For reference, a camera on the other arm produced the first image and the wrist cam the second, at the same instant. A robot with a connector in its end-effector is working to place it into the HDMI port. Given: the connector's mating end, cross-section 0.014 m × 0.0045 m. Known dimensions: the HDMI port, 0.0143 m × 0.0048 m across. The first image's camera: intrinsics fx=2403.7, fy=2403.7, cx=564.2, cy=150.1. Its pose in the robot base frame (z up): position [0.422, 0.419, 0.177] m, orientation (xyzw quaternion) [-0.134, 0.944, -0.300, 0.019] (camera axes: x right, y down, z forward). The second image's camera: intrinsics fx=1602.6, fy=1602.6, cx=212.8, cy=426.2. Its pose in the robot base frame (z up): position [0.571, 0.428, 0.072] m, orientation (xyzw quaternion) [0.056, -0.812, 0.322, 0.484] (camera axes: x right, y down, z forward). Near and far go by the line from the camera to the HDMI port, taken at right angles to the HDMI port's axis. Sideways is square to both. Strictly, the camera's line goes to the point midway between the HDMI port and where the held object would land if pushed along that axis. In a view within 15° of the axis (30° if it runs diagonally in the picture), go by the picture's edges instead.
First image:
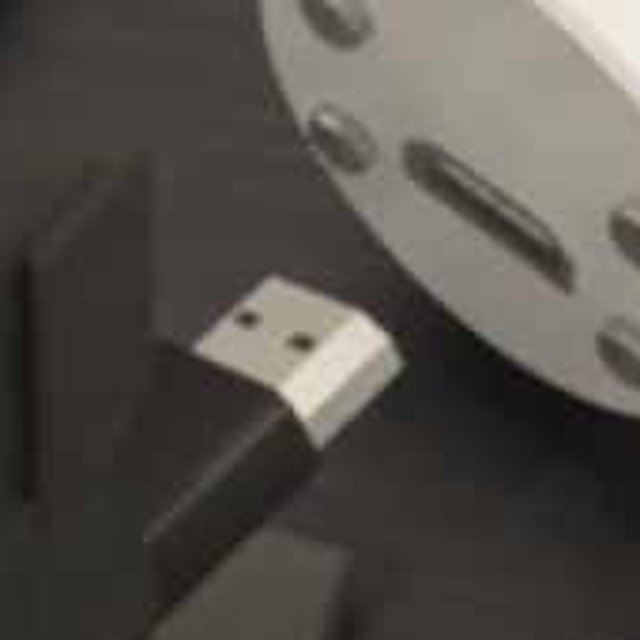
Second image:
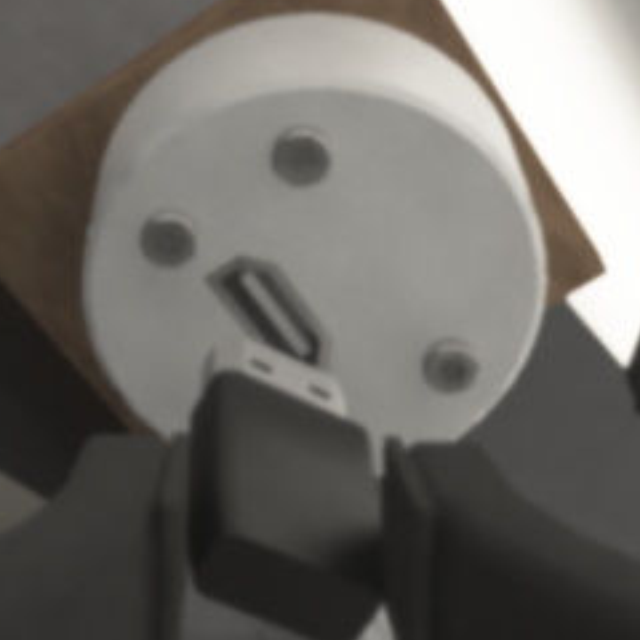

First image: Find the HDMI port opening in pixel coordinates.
x=488, y=208
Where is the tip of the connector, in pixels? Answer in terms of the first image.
x=328, y=314
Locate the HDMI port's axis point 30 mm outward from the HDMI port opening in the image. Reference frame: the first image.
x=198, y=484
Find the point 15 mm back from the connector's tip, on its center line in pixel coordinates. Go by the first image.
x=177, y=457
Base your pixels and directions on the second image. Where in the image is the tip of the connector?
x=278, y=374
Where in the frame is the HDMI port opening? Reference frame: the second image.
x=276, y=319
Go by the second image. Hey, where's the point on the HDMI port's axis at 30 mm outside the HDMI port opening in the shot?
x=281, y=486
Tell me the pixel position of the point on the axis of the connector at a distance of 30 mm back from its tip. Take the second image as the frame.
x=286, y=569
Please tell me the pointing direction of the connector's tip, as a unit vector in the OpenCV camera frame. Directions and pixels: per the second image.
[0.01, -0.55, 0.84]
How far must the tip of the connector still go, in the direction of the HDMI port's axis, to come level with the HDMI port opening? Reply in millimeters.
14.9 mm
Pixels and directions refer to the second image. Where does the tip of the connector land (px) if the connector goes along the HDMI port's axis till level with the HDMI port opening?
x=275, y=299
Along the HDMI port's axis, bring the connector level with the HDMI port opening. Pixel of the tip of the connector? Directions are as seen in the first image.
x=467, y=184
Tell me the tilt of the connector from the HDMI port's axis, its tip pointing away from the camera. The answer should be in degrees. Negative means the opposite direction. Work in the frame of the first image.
0
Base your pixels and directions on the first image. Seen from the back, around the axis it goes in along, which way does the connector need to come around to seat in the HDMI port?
Clockwise
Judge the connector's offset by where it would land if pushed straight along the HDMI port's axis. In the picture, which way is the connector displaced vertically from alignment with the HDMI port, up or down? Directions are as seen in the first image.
Up
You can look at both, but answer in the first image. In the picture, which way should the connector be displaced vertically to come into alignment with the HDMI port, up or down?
Down
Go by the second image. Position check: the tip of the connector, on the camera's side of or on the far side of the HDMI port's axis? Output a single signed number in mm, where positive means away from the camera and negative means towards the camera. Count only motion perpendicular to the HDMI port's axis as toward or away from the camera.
-2.4
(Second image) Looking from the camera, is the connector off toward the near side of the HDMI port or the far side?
Near side
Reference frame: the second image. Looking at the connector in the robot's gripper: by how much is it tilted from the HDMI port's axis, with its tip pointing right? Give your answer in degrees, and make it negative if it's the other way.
0
